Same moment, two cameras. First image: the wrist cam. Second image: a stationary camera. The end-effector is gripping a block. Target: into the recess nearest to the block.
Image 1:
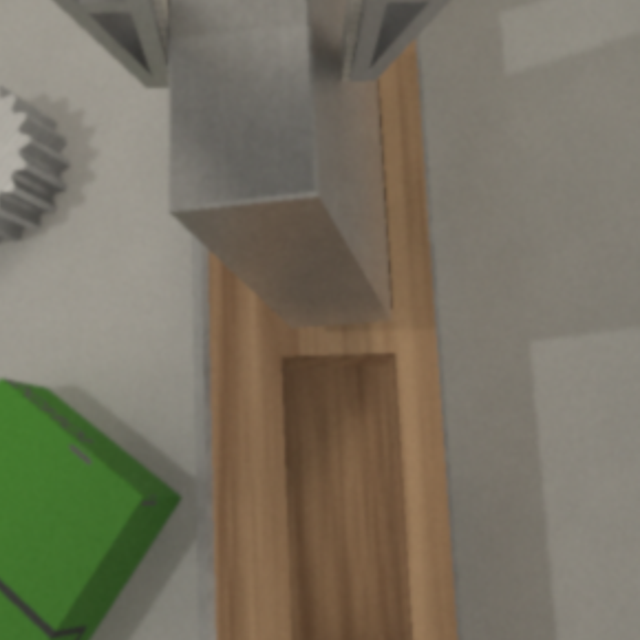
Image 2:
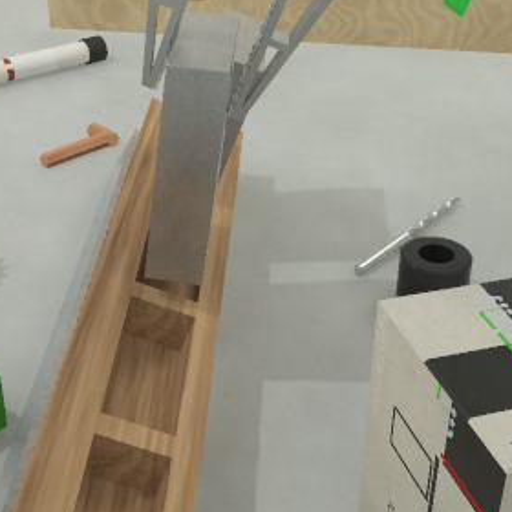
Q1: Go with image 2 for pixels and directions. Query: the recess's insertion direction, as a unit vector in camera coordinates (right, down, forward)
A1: [-0.35, 0.79, 0.51]
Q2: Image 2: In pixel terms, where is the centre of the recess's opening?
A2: [176, 247]
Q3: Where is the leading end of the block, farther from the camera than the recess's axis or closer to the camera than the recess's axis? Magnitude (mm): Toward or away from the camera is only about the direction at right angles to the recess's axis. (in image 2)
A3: 4.6 mm closer
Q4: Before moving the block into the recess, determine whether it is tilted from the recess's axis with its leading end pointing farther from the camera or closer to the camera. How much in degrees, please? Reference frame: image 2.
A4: 0°
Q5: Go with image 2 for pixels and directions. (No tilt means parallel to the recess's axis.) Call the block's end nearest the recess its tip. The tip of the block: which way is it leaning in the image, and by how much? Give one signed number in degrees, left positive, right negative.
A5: -13°
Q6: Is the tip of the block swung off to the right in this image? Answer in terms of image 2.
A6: Yes.
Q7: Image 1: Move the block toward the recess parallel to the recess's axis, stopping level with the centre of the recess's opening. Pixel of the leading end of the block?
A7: [333, 198]
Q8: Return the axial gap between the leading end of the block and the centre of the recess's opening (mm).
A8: 5.3
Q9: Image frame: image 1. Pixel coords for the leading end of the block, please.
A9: [335, 187]
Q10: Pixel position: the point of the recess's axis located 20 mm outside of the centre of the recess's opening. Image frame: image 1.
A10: [336, 124]
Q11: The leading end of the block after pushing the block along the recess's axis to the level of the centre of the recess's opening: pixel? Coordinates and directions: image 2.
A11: [175, 256]
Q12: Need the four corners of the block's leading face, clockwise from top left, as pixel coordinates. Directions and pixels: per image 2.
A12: [163, 201], [214, 209], [202, 286], [144, 278]
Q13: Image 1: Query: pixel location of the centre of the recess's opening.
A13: [329, 170]
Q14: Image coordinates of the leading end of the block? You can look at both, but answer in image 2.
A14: [181, 241]
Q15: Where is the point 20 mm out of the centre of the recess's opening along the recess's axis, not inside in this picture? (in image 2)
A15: [199, 190]
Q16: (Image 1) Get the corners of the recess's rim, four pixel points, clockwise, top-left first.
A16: [269, 40], [376, 37], [393, 309], [279, 312]
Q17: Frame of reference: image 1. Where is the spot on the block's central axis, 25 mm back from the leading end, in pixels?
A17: [303, 127]
